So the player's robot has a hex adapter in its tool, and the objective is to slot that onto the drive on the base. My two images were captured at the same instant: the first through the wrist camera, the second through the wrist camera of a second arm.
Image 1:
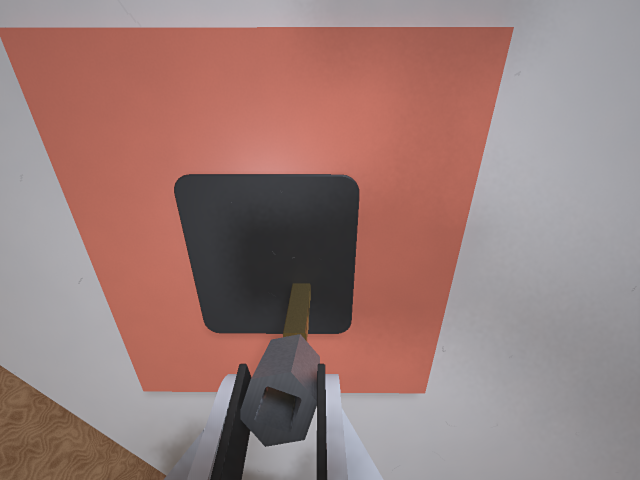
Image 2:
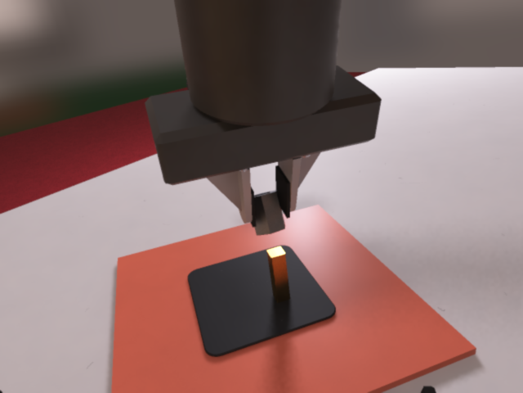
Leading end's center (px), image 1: [290, 361]
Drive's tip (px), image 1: [294, 342]
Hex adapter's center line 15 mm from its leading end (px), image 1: [283, 388]
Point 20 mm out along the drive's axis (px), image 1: [289, 388]
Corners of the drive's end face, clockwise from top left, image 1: [282, 333], [306, 333], [306, 351], [283, 350]
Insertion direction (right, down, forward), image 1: [0.01, -0.39, 0.92]
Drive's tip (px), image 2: [275, 251]
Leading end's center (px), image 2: [271, 230]
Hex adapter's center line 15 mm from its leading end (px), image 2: [265, 207]
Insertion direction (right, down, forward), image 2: [0.12, 0.90, 0.43]
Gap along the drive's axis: 13.2 mm
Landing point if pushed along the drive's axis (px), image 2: [273, 248]
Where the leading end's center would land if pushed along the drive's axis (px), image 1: [294, 333]
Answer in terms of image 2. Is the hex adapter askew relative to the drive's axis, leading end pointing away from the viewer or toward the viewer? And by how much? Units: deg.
20° toward
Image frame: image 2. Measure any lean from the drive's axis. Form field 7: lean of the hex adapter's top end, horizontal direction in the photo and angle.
Left, 6°
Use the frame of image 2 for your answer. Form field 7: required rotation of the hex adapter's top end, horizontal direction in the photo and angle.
Right, 6°
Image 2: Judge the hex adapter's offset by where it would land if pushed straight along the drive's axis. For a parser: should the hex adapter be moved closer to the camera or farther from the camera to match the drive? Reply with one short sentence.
It should be moved closer to the camera.
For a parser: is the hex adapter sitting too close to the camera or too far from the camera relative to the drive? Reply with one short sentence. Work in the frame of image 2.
It is too far from the camera.
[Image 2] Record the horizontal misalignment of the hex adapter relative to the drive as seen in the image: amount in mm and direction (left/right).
1.2 mm left
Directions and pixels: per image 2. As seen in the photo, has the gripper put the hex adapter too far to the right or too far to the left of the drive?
It has put it too far to the left.
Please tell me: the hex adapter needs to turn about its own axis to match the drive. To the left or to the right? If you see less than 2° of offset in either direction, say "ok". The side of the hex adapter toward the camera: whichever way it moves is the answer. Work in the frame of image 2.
Right
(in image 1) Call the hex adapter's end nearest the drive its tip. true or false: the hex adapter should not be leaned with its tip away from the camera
true
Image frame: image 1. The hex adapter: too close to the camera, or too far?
Too close
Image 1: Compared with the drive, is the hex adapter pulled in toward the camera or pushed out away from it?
Pulled in
